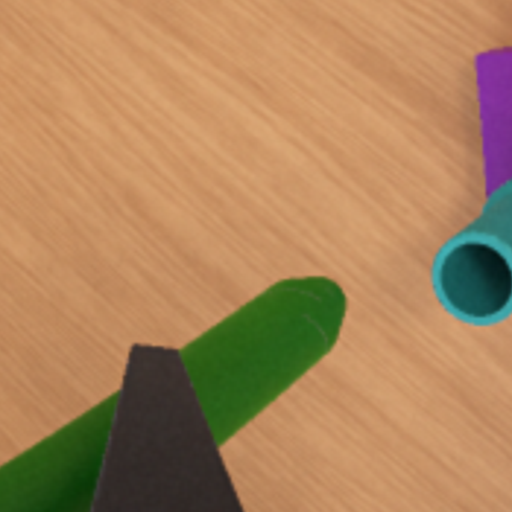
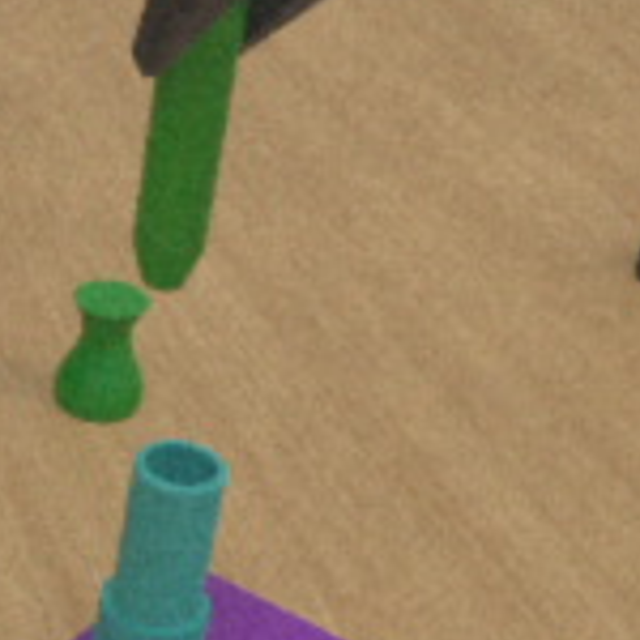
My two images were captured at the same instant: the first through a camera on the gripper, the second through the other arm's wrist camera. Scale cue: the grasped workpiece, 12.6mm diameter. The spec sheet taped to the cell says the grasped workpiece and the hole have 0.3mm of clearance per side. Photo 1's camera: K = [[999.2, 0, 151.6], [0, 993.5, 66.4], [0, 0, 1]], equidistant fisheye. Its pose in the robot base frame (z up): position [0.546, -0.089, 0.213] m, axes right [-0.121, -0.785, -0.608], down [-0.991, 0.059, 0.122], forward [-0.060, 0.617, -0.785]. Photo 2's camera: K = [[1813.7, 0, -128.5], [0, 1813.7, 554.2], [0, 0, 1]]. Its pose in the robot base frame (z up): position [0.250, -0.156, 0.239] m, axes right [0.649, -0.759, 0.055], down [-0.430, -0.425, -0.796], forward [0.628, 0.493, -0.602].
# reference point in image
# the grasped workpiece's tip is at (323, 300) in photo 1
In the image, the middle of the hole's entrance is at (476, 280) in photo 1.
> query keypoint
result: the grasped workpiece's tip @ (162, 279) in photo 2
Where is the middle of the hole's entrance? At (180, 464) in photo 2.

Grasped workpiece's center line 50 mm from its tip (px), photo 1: (112, 461)
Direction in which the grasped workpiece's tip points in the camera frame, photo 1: [0.59, -0.17, 0.79]
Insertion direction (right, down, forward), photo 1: [0.61, -0.12, 0.78]
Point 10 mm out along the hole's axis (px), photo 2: (189, 417)
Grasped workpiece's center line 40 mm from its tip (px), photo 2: (197, 62)
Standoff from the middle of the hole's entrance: 29.7 mm
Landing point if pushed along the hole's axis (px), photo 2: (138, 423)
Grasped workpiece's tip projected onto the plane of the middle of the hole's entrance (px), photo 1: (404, 245)
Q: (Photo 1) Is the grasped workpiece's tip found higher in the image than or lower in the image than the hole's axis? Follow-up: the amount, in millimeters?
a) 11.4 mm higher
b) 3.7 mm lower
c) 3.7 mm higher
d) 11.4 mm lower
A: c
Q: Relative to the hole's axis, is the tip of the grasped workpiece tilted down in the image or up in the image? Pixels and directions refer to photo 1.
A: Up
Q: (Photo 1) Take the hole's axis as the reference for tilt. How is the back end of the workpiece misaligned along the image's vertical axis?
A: Tilted down
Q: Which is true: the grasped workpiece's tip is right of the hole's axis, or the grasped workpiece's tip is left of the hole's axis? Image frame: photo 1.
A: Left
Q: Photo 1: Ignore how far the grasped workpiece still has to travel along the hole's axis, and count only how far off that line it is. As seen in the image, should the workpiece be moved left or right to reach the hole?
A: Right
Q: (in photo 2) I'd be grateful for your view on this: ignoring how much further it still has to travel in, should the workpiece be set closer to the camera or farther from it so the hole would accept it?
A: closer
